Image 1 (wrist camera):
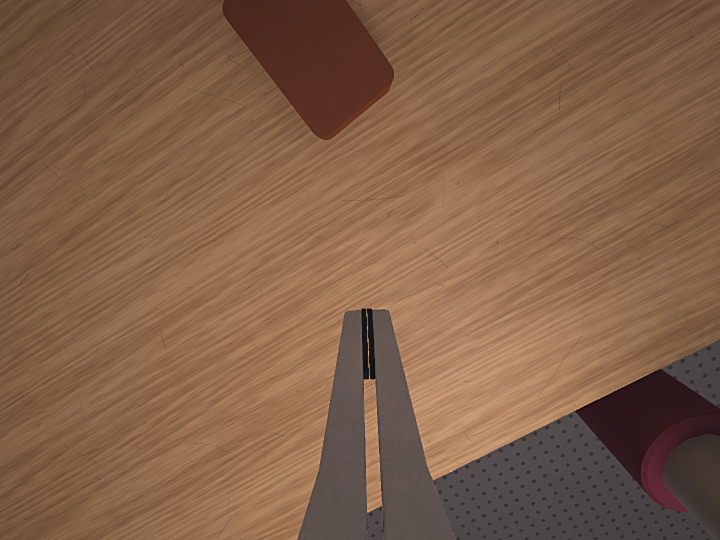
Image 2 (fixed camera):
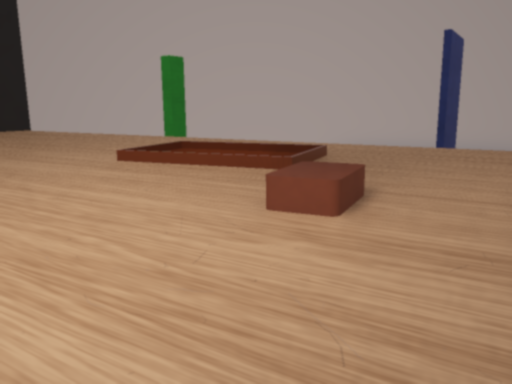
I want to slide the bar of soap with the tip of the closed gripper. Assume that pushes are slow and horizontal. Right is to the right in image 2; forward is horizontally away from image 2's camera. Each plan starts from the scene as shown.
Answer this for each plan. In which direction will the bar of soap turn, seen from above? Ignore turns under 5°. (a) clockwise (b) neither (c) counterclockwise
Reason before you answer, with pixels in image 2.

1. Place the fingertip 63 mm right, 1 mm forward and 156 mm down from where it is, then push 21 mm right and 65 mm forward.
Center of mass: (318, 185)
Path: (295, 213) to (314, 193)
Looking along the push, its line passes 1 mm left of the center of mass.
That leaves almost no lever to turn it.
Answer: b

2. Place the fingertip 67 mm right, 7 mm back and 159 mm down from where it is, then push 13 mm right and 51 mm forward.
Center of mass: (318, 185)
Path: (302, 222) to (313, 204)
Looking along the push, its line passes 1 mm right of the center of mass.
That leaves almost no lever to turn it.
Answer: b

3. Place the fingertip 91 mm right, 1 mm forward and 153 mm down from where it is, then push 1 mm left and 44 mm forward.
Center of mass: (318, 185)
Path: (338, 210) to (326, 196)
Looking along the push, its line passes 1 mm right of the center of mass.
That leaves almost no lever to turn it.
Answer: b

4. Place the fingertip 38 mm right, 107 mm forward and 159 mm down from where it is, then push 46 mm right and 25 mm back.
Center of mass: (318, 185)
Path: (257, 189) to (311, 194)
Looking along the push, its line passes 1 mm left of the center of mass.
That leaves almost no lever to turn it.
Answer: b
